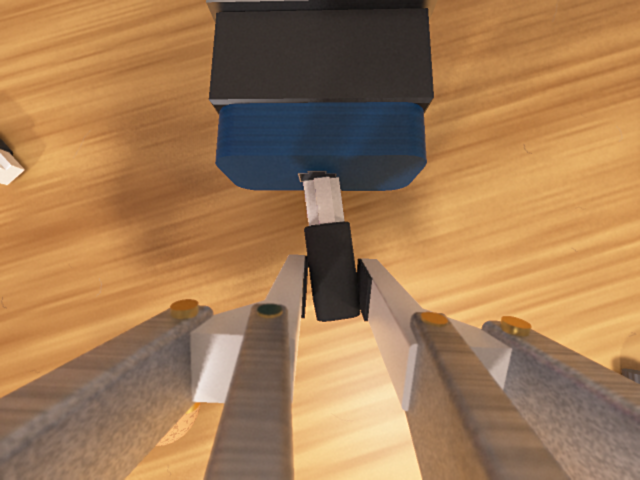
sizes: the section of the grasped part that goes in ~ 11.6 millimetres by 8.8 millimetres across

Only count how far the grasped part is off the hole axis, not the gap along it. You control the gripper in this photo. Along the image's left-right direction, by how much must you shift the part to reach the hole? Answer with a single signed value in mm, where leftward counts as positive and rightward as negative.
+1.0 mm
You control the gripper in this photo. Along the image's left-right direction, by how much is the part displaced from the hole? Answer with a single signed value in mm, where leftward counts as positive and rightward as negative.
-1.0 mm
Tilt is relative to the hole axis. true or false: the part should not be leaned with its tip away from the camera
false
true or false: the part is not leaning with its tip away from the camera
true
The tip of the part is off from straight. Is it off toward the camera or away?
toward
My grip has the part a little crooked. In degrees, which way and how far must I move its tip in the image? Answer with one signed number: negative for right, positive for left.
-8°
